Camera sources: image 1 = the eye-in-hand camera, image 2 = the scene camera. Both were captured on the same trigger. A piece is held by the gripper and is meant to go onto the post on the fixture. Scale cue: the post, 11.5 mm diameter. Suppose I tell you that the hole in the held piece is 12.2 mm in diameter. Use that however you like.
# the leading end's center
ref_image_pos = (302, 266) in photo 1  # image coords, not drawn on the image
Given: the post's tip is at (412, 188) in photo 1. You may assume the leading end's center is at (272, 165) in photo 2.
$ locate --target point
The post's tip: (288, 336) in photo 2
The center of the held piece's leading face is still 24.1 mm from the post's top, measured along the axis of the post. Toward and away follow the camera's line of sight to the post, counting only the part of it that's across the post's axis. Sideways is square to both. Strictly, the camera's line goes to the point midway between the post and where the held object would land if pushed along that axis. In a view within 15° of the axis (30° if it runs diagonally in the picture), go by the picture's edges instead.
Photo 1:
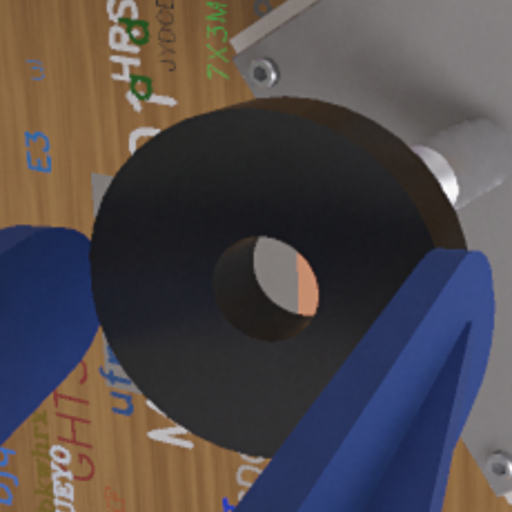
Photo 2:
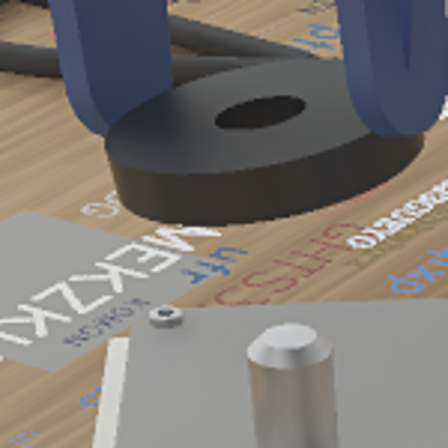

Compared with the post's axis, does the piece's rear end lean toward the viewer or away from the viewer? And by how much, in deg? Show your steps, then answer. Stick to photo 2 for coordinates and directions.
Leading end at (272, 165)
10 mm back along its center line: (255, 93)
If it were straight, that would be at (267, 93)
The difference has a component of 1.3 px away from the viewer
At about 2.78 px/mm, that's 1.3 / 2.78 = 0.5 mm
Its rear end leans asin(0.5 / 10) = 3° that way, so its leading end points toward the viewer
Answer: away, 3 degrees

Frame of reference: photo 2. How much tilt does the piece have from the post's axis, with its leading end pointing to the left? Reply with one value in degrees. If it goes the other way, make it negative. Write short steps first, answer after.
Leading end at (272, 165)
10 mm back along its center line: (255, 93)
If it were straight, that would be at (267, 93)
The difference has a component of 11.4 px to the left
At about 7.79 px/mm, that's 11.4 / 7.79 = 1.5 mm
Its rear end leans asin(1.5 / 10) = 9° that way, so its leading end points to the right
Answer: -9

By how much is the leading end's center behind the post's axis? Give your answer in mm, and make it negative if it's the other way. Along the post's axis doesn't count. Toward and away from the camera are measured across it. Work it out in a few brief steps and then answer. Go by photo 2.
Photo 2: leading end at (272, 165), post at (288, 336)
Photo 1: leading end at (302, 266), post at (412, 188)
Let g be the gap along the axis, d the offset away from photo 2's camera, and s the offset to the right in photo 2
s ≈ -0.4 mm
In photo 2 it looks 22.7 mm out along the axis: 0.9 g + 0.44 d = 22.7
In photo 1 it looks 2.2 mm across the axis (down is positive): 1.0 d + 0.08 s = 2.2
Solving: g = 24.1 mm, d = 2.2 mm
Answer: 2.2
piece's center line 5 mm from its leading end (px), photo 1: (277, 281)
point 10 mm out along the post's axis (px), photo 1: (367, 211)
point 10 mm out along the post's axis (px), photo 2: (283, 269)
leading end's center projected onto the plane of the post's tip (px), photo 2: (285, 329)
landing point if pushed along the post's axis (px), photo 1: (423, 200)
